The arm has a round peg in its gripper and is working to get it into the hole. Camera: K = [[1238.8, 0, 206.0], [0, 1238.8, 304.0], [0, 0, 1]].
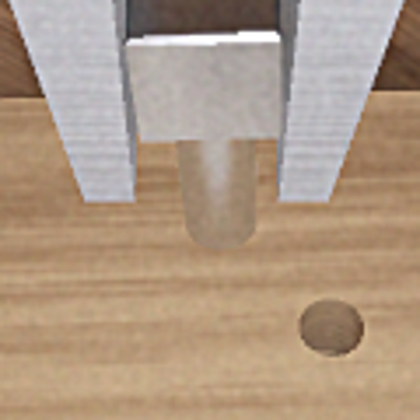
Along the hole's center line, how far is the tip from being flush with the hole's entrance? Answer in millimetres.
28.2 mm
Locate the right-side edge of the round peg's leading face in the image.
(257, 221)
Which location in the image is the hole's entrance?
(331, 327)
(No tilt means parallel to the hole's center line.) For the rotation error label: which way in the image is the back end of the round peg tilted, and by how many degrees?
Left, 3°
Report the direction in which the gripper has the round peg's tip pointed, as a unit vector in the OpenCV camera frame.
[0.05, 0.49, 0.87]
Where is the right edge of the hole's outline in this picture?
(364, 330)
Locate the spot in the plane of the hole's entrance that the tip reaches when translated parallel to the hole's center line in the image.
(219, 325)
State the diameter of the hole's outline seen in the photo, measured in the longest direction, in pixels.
66 px
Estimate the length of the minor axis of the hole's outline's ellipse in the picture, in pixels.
57 px
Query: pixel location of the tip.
(221, 218)
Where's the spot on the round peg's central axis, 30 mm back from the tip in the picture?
(208, 55)
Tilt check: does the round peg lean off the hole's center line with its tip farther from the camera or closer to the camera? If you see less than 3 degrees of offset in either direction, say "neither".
neither
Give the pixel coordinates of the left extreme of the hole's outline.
(298, 324)
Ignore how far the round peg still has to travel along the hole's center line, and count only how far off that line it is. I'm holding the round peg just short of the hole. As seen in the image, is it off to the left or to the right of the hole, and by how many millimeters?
To the left, 16.0 mm
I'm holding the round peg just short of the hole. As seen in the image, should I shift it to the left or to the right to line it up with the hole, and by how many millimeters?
To the right, 16.0 mm
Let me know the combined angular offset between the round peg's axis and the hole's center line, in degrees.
3 degrees
